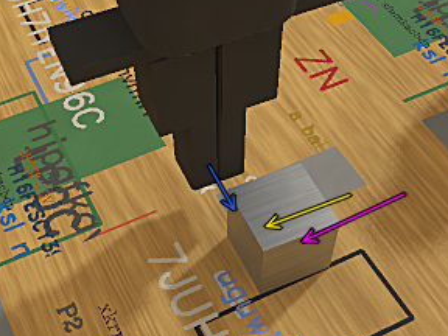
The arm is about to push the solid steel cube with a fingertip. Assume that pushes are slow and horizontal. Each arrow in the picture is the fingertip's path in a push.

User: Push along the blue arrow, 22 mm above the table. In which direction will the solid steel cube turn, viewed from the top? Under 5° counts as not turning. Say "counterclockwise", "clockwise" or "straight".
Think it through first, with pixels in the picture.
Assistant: The push goes from (209, 165) to (234, 209).
In the picture, it goes mostly down.
The center of mass is at (280, 229). Projected to the push's height, it's at (281, 219).
The push's line passes left of the center of mass.
Pushing down, left of the center of mass, turns it counterclockwise.
Answer: counterclockwise
